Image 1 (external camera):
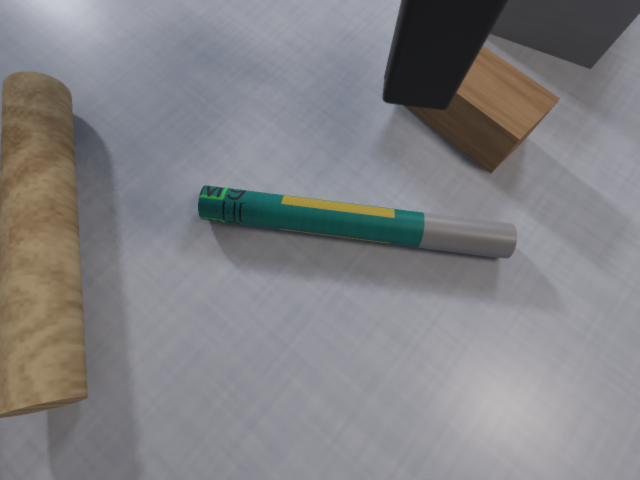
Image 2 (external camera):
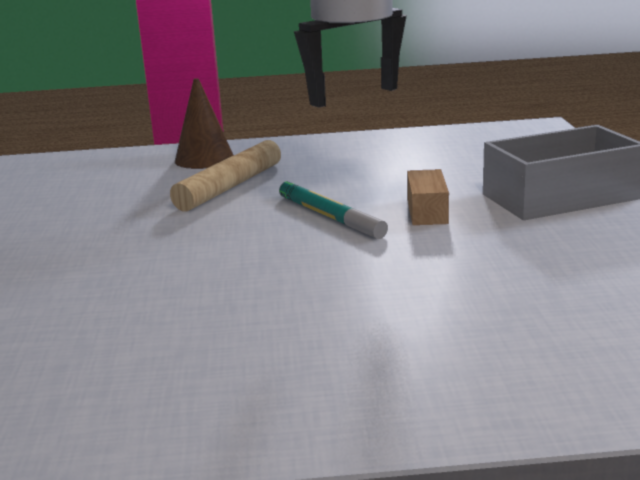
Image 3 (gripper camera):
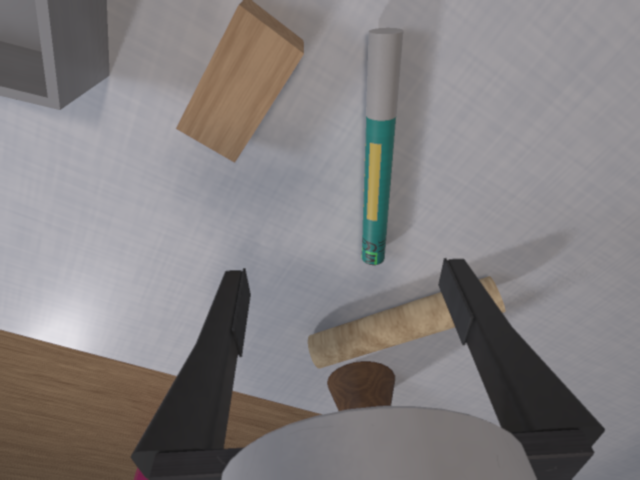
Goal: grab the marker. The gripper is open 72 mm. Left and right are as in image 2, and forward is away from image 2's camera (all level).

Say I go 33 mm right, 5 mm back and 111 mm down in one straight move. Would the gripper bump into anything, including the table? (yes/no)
yes
